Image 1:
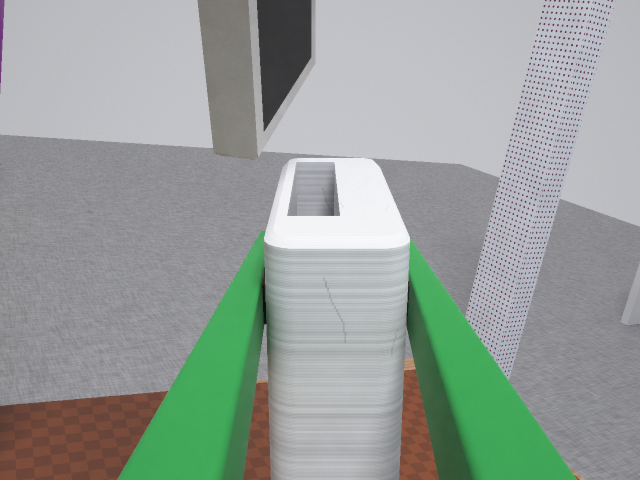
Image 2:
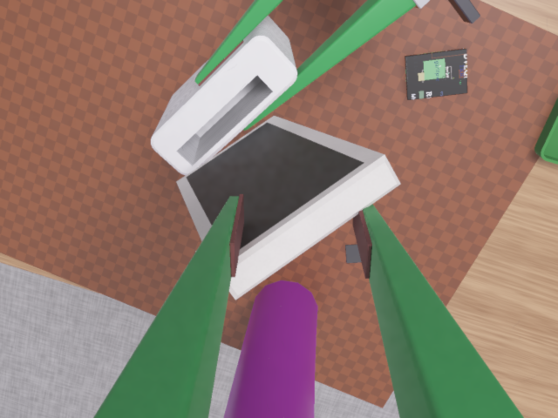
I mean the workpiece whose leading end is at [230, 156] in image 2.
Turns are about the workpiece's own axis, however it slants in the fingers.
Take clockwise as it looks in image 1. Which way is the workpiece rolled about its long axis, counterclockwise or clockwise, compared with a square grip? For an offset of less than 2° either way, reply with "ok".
Counterclockwise
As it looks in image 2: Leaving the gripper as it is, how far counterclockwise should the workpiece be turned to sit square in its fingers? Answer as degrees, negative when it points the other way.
-32
